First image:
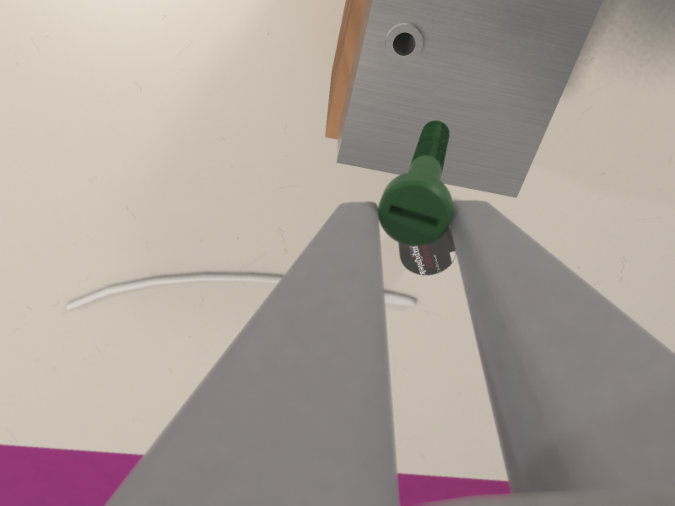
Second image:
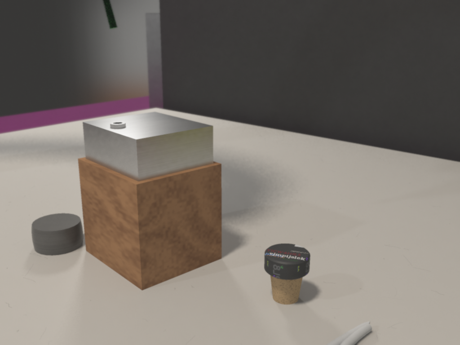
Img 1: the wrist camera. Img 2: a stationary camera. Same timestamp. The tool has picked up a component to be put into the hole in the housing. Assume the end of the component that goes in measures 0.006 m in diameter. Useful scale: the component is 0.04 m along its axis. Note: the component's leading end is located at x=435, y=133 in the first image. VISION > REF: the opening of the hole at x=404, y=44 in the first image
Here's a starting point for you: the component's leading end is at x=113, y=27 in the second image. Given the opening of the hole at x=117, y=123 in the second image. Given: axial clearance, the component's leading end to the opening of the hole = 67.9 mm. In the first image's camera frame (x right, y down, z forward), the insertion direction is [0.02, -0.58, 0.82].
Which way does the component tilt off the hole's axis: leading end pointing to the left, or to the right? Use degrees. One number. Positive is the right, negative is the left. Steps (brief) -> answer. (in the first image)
Leading end at x=435, y=133
30 mm back along its center line: x=420, y=190
If it were straight, that would be at x=455, y=205
The difference has a component of 30.1 px to the left
At about 6.02 px/mm, that's 30.1 / 6.02 = 5.0 mm
Its rear end leans asin(5.0 / 30) = 10° that way, so its leading end points to the right
Answer: 10

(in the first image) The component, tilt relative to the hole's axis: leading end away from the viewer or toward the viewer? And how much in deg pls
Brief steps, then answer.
Leading end at x=435, y=133
30 mm back along its center line: x=420, y=190
If it were straight, that would be at x=455, y=205
The difference has a component of 21.3 px toward the viewer
At about 5.09 px/mm, that's 21.3 / 5.09 = 4.2 mm
Its rear end leans asin(4.2 / 30) = 8° that way, so its leading end points away from the viewer
Answer: 8° away
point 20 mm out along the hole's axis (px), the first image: x=409, y=64
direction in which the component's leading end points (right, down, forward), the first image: [0.22, -0.50, 0.84]
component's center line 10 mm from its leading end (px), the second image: x=109, y=13
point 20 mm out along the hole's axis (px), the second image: x=116, y=96
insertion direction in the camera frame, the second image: [0.00, 0.96, 0.29]
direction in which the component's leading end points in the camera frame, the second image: [0.18, 0.90, 0.40]
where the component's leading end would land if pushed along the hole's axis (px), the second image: x=119, y=122
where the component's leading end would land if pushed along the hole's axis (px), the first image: x=410, y=43

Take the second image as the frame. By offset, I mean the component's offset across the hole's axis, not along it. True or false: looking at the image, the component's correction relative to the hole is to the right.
False
